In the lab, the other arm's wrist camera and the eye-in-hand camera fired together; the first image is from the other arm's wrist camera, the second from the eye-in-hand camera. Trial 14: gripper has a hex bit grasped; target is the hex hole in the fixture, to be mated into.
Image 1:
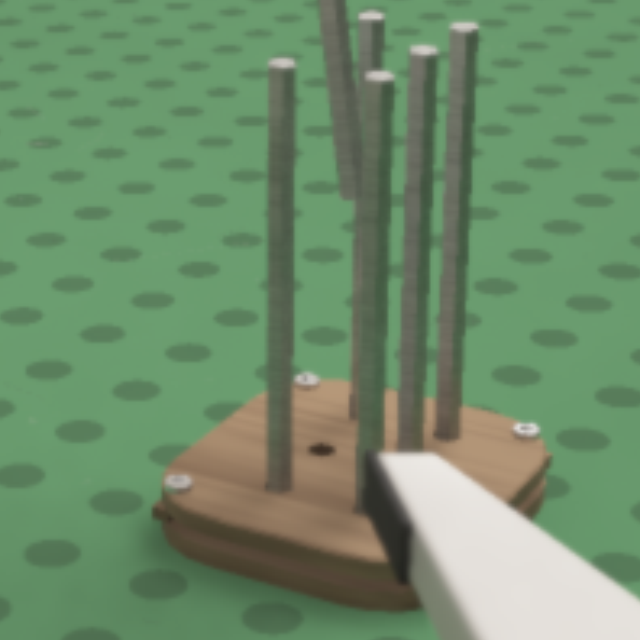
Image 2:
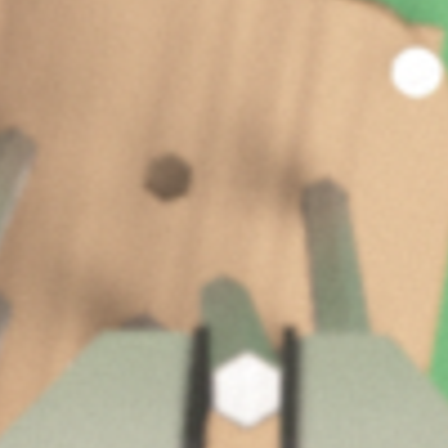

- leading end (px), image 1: (353, 197)
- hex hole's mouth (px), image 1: (321, 449)
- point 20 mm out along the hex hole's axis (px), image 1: (323, 328)
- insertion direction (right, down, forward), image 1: [0.05, 0.92, 0.39]
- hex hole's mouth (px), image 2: (168, 177)
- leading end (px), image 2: (223, 301)
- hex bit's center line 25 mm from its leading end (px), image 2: (229, 326)
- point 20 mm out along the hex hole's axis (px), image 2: (162, 219)
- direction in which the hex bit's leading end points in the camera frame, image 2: [-0.03, -0.01, 1.00]
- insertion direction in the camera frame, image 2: [-0.01, -0.15, 0.99]
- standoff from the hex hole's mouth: 39 mm
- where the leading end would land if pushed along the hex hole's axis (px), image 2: (226, 208)
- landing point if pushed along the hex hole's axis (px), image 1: (348, 438)
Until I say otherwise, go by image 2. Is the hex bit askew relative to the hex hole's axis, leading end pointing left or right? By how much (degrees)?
2 degrees left
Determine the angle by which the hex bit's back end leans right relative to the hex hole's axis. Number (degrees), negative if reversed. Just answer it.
2
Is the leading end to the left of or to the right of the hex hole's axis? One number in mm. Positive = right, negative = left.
5
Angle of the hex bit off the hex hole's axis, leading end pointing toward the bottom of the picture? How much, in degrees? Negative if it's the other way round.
8
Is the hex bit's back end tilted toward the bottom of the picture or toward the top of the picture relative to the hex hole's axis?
up
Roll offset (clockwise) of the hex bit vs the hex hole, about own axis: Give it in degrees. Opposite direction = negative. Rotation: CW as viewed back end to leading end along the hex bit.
-9
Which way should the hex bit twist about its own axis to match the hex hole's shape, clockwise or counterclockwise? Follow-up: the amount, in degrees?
9 degrees clockwise
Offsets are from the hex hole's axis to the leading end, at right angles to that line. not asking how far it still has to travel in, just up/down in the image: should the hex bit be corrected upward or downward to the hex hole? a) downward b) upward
b
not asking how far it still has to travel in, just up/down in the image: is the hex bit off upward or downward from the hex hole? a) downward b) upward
a
